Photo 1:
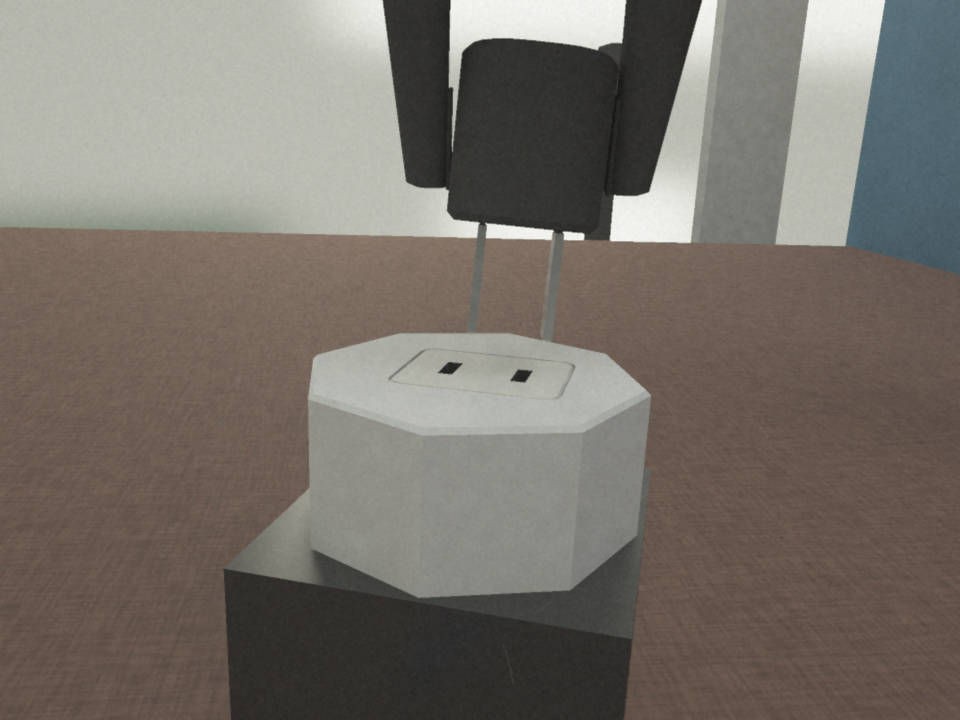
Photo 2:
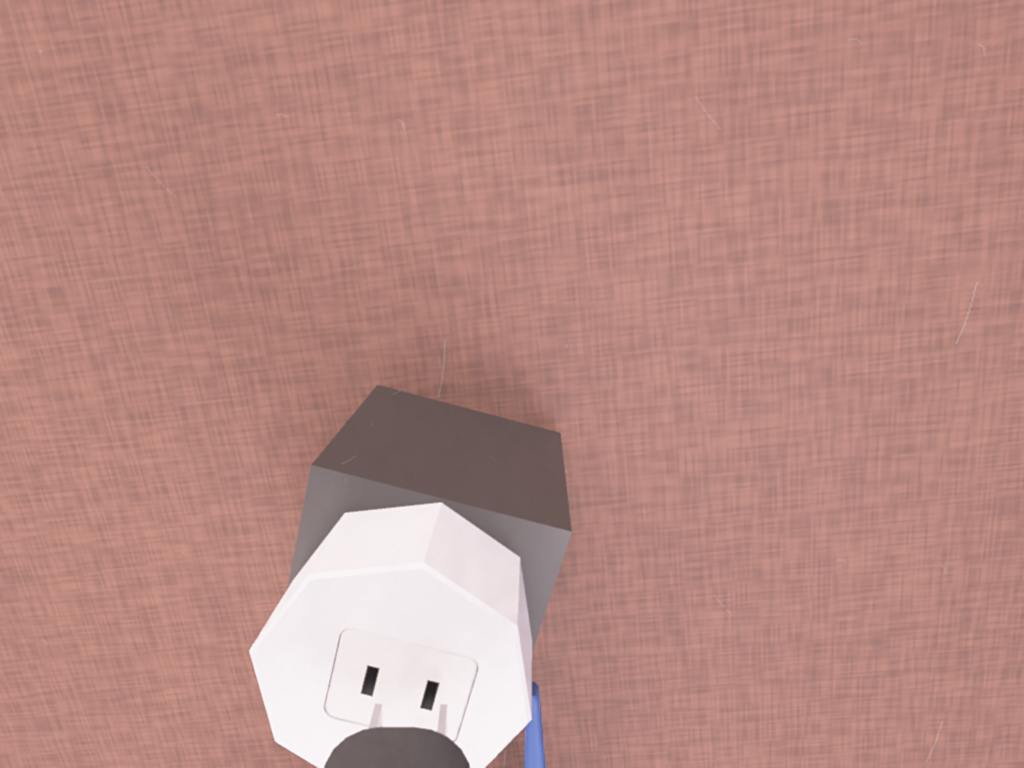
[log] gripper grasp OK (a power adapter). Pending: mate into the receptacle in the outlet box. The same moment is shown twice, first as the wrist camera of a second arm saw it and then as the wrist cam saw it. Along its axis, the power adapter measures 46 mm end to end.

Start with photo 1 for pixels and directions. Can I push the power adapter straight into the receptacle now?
No. Tilt the power adapter's back end 3 degrees left and 6 degrees toward the camera, pivoting on its tip. Roll it 13 degrees clockwise, as seen from its back end. Move the power adapter 3.6 mm left and 0.5 mm away from the camera. Then slide it straight in.
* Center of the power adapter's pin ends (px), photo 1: (508, 335)
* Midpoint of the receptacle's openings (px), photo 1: (485, 371)
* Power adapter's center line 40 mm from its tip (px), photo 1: (535, 92)
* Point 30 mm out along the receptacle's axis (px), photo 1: (493, 196)
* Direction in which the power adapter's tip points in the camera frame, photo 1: [-0.10, 0.98, 0.17]
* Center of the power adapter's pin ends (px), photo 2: (411, 716)
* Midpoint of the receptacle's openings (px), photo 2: (399, 688)
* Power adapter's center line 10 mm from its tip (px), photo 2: (405, 754)
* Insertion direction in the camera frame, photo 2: [0.03, -0.28, 0.96]
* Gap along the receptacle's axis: 6.8 mm
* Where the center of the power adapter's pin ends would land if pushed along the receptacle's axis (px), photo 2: (417, 691)
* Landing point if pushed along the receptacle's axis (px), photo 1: (506, 373)
